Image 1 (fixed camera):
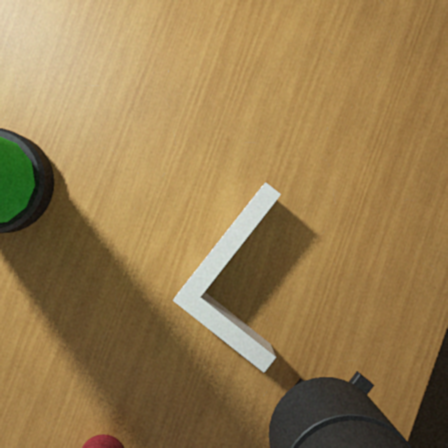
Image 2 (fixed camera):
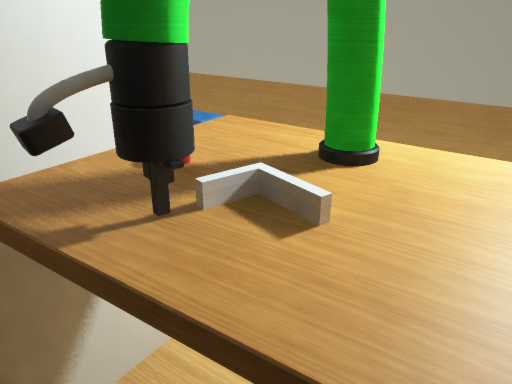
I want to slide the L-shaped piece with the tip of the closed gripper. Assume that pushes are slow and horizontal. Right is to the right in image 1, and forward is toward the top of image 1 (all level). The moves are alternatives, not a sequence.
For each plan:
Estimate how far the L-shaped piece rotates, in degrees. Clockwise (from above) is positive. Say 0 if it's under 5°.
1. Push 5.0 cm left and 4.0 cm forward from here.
7
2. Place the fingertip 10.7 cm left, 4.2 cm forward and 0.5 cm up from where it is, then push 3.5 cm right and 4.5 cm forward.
0
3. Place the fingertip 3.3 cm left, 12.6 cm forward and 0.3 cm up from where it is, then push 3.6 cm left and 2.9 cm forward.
-27
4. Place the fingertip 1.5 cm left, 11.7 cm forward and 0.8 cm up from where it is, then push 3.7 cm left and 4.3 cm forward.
-17
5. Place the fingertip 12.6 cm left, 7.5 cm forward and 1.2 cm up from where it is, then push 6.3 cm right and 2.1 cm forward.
0
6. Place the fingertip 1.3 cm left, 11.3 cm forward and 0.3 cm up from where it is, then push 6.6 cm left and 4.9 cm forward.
-34
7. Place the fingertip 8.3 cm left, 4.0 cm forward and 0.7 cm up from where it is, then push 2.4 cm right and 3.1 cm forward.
-8
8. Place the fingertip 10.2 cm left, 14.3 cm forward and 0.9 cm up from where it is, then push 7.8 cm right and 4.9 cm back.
38
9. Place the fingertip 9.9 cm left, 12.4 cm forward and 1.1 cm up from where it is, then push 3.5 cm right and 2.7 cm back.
0
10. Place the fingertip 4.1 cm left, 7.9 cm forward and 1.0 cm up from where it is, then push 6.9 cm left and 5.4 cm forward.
0
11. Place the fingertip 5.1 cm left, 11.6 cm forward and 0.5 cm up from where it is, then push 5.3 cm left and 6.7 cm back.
0
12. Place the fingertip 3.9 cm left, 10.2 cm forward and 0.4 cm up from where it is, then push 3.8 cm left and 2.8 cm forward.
-12
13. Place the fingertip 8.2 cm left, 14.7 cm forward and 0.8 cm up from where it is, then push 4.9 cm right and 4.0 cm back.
33
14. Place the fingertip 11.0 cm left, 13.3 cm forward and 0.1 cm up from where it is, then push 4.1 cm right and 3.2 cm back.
0
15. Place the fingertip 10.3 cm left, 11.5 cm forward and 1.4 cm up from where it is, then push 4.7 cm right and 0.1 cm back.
15
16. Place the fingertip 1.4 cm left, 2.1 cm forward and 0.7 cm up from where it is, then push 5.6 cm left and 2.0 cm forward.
20
